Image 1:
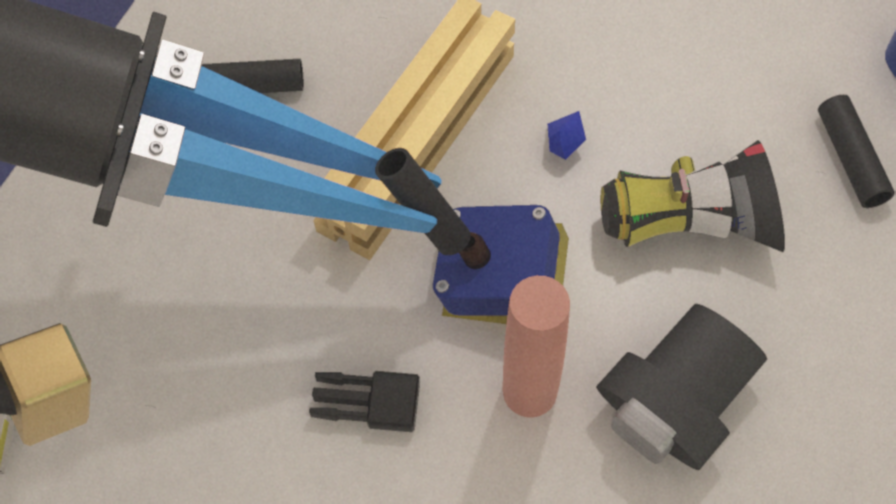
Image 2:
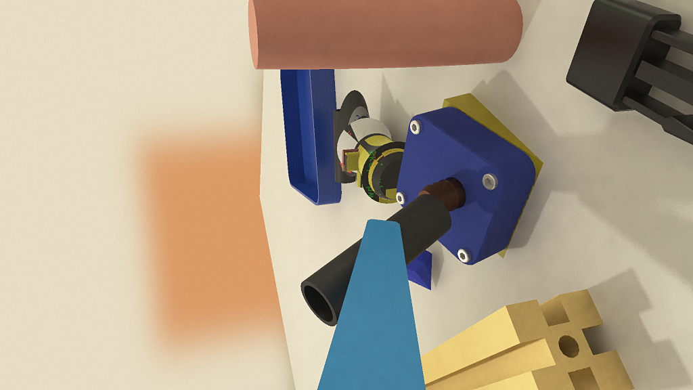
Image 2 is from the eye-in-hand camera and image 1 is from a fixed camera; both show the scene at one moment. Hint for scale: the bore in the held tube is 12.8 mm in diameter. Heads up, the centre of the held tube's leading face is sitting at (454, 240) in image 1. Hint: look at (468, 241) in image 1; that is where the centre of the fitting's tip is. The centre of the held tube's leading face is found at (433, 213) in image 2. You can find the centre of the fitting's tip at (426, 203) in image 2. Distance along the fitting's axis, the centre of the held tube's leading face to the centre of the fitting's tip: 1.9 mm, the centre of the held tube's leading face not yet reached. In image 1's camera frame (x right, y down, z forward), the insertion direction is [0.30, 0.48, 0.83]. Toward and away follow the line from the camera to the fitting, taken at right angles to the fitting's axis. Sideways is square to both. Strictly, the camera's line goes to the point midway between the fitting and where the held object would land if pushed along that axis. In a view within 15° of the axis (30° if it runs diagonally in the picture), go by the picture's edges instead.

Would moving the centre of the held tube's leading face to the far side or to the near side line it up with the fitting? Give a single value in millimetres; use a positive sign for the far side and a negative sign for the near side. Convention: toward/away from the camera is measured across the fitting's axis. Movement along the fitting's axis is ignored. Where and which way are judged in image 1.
-3.1
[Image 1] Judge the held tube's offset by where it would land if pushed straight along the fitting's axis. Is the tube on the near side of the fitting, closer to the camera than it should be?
No
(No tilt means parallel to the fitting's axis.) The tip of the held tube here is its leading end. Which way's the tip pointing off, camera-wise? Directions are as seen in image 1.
Toward the camera.
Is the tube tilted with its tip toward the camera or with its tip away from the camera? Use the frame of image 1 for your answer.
It's tilted 11.8° with its tip toward the camera.
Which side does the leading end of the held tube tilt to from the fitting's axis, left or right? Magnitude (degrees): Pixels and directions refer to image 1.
right, 5.2°
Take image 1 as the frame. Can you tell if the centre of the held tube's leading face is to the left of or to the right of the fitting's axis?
left
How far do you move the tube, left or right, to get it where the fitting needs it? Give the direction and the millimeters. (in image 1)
5.0 mm right
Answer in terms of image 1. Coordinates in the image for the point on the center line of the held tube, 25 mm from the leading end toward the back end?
(426, 206)
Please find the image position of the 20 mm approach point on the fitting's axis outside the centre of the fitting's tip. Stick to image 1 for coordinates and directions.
(454, 218)
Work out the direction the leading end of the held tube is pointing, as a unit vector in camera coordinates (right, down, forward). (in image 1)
[0.46, 0.56, 0.69]
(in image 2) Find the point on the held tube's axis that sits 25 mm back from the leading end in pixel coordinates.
(385, 250)
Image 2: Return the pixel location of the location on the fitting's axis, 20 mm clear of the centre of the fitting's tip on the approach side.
(382, 220)
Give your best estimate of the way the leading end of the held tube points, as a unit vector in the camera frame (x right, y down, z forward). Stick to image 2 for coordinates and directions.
[0.72, -0.47, 0.51]
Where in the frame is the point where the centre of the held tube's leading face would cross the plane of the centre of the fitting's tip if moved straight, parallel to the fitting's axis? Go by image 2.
(437, 211)
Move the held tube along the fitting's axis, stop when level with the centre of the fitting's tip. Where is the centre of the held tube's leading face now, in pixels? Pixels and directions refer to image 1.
(455, 242)
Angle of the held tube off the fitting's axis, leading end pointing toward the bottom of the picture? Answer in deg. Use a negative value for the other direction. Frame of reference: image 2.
-12.7
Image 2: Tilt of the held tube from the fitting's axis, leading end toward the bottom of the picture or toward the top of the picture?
up
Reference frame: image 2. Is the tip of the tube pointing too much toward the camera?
No
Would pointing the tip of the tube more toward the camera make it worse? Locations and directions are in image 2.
No
